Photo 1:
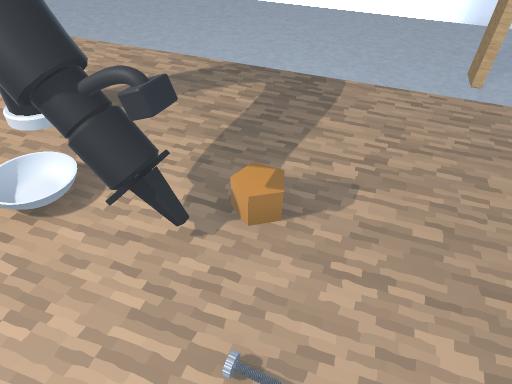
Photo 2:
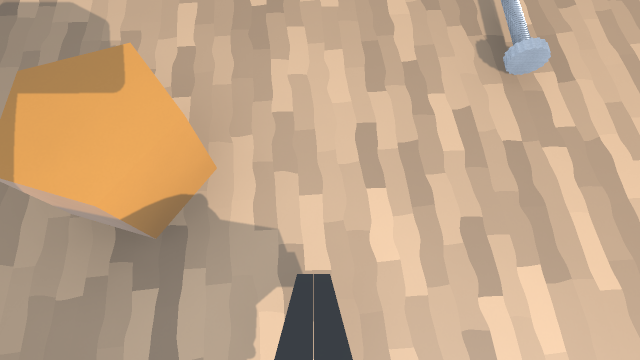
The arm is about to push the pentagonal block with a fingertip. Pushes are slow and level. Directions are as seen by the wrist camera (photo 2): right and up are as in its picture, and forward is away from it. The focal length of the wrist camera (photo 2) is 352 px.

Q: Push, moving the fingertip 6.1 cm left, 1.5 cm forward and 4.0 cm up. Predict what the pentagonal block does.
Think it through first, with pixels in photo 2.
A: The push goes from [313, 288] to [151, 169].
In photo 2, it goes mostly left.
The center of mass is at [117, 147].
The push's line passes through the center of mass.
Pushing left, through the center of mass, slides it with almost no turn.
Answer: It slides along with almost no turn.

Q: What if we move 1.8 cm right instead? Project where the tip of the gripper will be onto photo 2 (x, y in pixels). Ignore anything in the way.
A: [367, 288]
